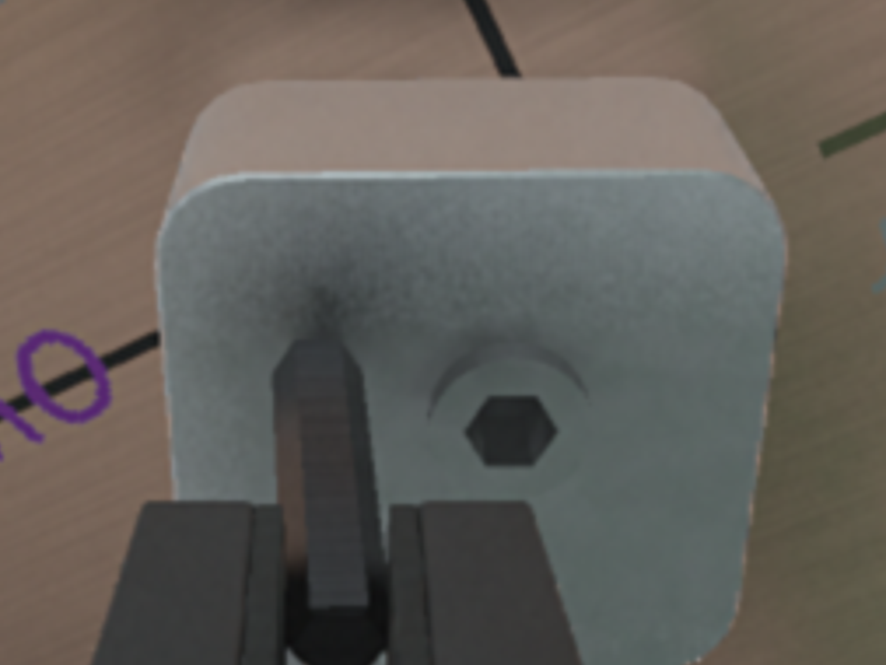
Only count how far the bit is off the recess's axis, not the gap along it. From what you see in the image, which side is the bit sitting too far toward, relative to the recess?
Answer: The left
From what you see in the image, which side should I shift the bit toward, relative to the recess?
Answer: The right
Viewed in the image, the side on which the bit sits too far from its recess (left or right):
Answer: Left
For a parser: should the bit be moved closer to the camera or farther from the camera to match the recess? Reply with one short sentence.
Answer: It should be moved farther from the camera.
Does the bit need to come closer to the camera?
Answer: No.
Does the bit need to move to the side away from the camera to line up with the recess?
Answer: Yes
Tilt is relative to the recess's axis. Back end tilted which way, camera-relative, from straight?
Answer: Away from the camera.
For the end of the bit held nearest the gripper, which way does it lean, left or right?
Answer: right
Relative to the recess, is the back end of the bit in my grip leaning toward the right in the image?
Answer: Yes
